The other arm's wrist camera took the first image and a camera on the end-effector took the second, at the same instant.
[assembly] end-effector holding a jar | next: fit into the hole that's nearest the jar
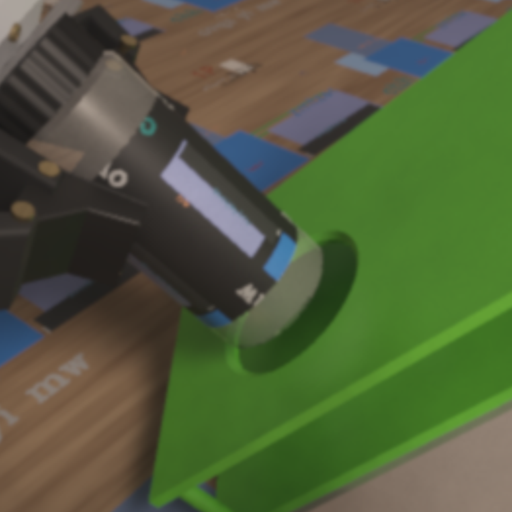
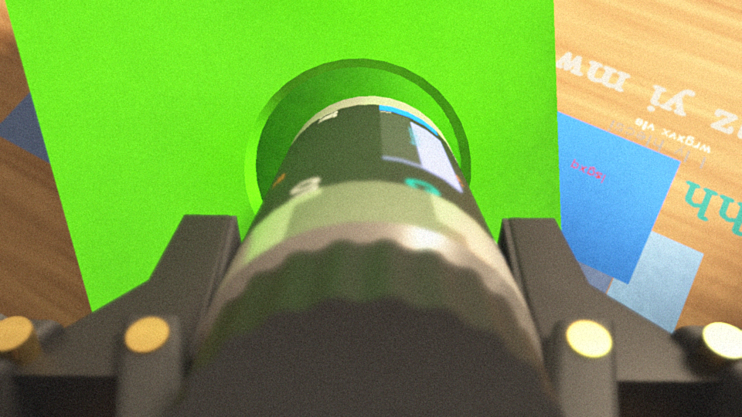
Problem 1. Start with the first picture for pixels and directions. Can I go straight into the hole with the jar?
No. Tilt the jar's back end 2° toward the camera, pivoting on its leading end. Then push it straight in.
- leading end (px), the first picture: [277, 298]
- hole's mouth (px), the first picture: [288, 300]
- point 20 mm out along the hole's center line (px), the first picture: [239, 257]
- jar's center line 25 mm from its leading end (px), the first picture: [213, 241]
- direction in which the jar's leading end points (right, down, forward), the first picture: [0.69, 0.61, 0.38]
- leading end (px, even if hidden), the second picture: [369, 179]
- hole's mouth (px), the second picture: [358, 173]
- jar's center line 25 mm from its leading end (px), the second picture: [369, 219]
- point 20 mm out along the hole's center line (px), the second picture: [360, 200]
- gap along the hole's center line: 4 mm
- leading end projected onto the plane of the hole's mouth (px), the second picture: [369, 174]
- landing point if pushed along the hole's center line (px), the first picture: [287, 306]
